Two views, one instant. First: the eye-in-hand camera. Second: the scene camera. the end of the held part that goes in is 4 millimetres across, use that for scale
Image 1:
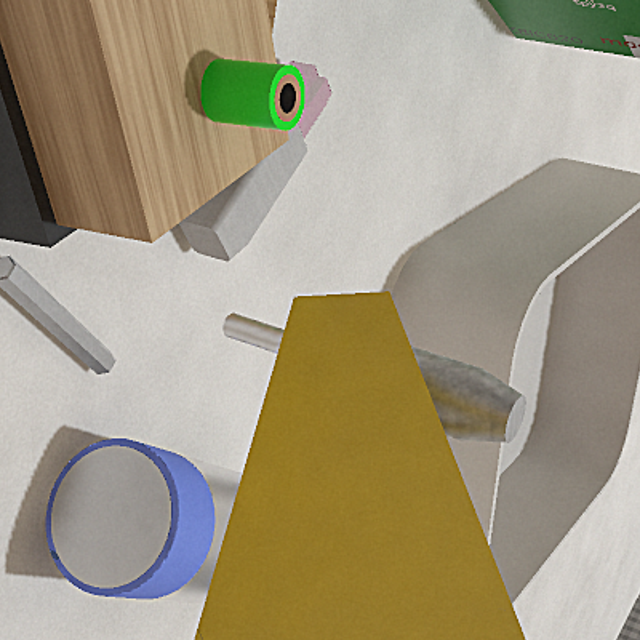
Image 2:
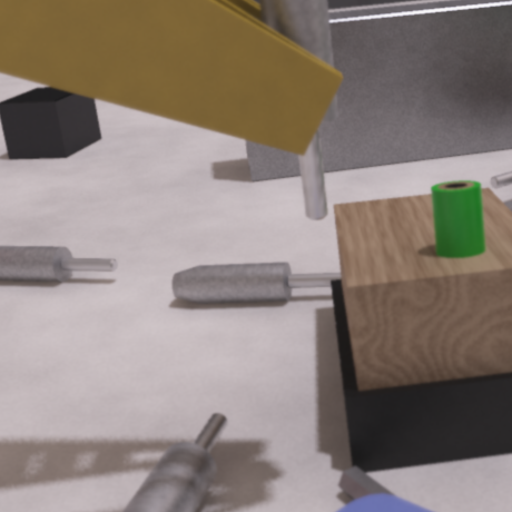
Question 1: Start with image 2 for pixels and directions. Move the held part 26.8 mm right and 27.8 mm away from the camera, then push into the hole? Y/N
No. Tilt the held part's back end 6° away from the camera, pivoting on its leading end. Then make that move, and guide it straight in.
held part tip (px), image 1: [227, 323]
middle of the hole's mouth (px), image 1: [287, 98]
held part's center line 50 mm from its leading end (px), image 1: [512, 418]
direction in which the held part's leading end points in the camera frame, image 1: [-0.86, -0.32, 0.40]
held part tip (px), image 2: [317, 217]
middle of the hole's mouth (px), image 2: [456, 185]
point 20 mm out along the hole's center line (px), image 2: [448, 87]
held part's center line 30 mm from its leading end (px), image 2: [298, 47]
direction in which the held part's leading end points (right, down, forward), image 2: [0.07, 0.93, 0.37]
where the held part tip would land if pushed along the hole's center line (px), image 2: [318, 230]
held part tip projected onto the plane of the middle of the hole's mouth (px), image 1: [216, 321]

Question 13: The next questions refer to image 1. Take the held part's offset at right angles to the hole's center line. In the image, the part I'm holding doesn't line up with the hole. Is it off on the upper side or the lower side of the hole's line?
lower

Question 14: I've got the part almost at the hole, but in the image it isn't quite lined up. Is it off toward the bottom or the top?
bottom
